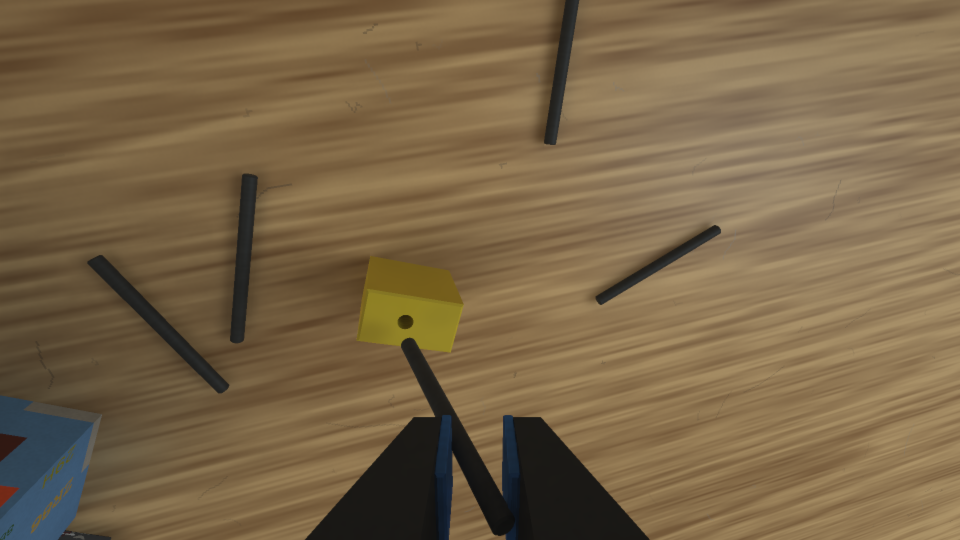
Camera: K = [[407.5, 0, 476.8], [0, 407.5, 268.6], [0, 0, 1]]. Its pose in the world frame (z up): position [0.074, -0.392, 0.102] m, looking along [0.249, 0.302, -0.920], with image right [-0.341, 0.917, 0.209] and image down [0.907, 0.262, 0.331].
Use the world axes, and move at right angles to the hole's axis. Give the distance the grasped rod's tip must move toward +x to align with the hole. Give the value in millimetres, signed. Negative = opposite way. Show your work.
Move to the right ≈ -0.1 mm, along [-0.38, 0.93, 0.00]
Move away from the viewer ≈ -2.9 mm, along [0.93, 0.38, 0.00]
x: -0.1 × -0.38 + -2.9 × 0.93 = -2.7 mm
So: -2.7
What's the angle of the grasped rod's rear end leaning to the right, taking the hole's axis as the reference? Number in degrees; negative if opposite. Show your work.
Leading end at x=407, y=343
50 mm back along its center line: x=491, y=502
If it were straight, that would be at x=425, y=507
The difference has a component of 68.3 px to the right
At about 6.38 px/mm, that's 68.3 / 6.38 = 10.7 mm
Its rear end leans asin(10.7 / 50) = 12° that way, so its leading end points to the left
So: +12
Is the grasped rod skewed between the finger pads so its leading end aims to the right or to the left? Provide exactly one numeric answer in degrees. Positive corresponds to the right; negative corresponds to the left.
-25
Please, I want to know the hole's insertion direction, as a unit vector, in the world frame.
[0.00, 0.00, -1.00]
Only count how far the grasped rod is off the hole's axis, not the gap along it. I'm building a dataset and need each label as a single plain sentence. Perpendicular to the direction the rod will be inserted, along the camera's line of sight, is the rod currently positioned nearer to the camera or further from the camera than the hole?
It is positioned further from the camera.
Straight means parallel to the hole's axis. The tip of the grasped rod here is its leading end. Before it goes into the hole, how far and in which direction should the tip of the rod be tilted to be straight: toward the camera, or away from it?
4° away from the camera
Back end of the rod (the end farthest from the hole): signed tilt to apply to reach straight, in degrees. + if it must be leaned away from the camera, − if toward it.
-4°
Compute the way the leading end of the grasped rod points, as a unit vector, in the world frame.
[0.02, -0.22, -0.97]
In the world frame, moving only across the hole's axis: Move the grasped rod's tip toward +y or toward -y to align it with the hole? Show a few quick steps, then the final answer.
Move to the right ≈ -0.1 mm, along [-0.38, 0.93, 0.00]
Move away from the viewer ≈ -2.9 mm, along [0.93, 0.38, 0.00]
y: -0.1 × 0.93 + -2.9 × 0.38 = -1.2 mm
So: -y
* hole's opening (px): x=405, y=322
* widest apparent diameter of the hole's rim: 16 px
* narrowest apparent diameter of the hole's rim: 14 px
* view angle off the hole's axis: 27 degrees
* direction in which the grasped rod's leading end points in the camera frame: [-0.41, -0.36, 0.83]
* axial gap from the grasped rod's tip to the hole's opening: 7.0 mm
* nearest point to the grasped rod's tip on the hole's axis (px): x=406, y=334
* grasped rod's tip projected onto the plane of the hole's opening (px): x=406, y=331
